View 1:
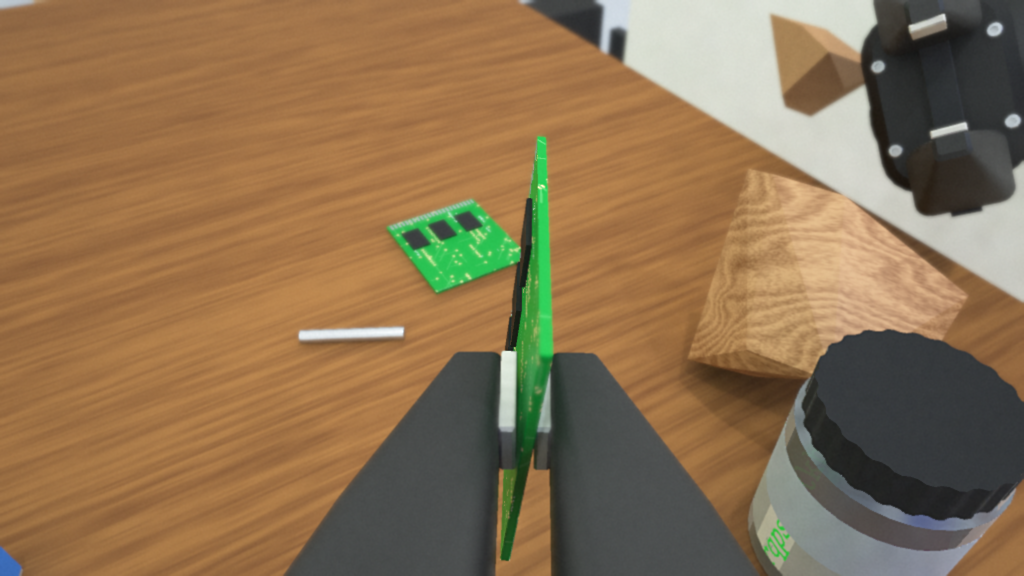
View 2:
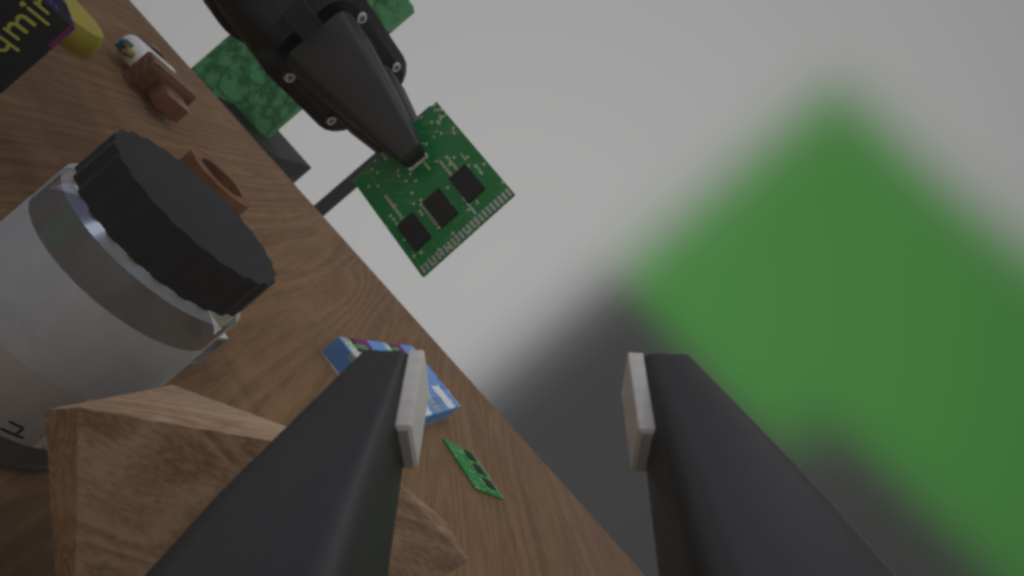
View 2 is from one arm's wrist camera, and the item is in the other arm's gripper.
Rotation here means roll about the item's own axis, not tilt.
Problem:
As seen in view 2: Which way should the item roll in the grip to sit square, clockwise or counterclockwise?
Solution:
Clockwise

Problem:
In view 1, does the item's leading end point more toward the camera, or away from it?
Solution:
Away

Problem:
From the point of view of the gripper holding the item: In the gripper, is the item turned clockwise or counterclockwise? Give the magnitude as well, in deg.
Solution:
7° clockwise

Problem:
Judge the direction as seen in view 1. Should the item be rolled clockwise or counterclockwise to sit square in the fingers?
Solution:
Counterclockwise
